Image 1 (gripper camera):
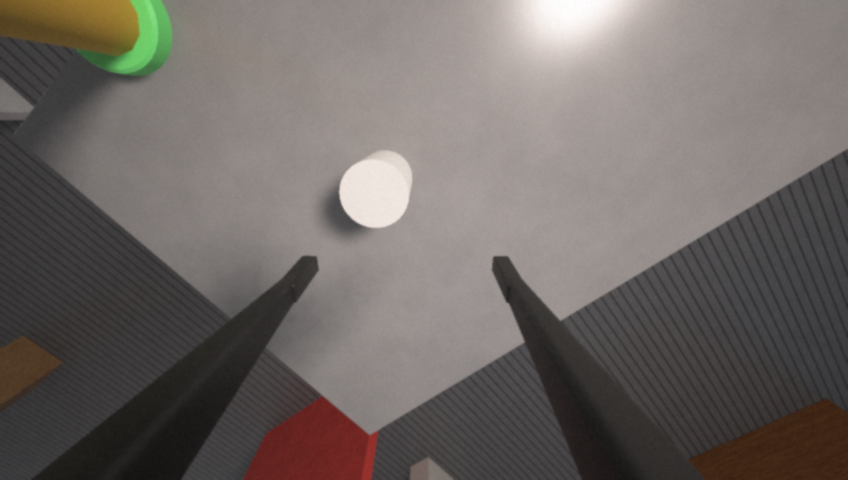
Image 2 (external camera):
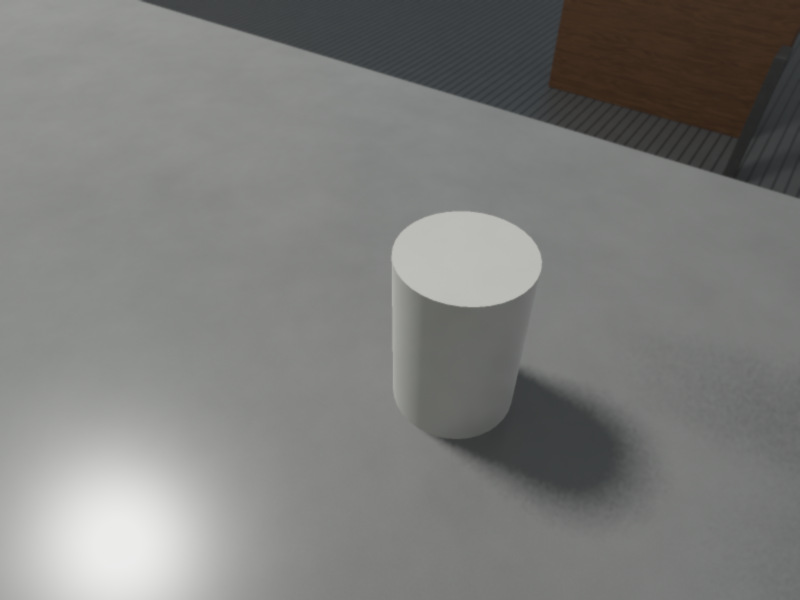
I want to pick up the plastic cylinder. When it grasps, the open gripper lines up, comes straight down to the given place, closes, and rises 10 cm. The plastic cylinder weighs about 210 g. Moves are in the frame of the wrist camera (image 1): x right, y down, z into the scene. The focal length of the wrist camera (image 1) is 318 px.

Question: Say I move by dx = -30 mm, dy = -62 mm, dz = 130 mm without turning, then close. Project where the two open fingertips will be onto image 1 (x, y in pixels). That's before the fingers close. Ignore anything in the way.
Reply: (332, 187) and (430, 187)

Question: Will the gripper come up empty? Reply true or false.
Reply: false

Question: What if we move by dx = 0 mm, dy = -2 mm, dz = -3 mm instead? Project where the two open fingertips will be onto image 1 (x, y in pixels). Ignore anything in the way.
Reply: (316, 260) and (493, 261)

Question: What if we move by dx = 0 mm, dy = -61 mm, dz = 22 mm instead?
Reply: (330, 159) and (484, 159)

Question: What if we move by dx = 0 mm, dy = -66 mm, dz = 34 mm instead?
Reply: (336, 155) and (480, 155)

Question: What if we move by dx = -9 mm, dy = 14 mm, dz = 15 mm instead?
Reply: (312, 286) and (471, 286)

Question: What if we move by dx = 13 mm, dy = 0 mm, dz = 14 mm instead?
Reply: (349, 261) and (510, 261)

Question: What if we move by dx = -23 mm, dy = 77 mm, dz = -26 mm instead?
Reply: (248, 439) and (453, 439)

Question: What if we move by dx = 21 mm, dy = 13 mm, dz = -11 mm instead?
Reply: (354, 291) and (540, 292)
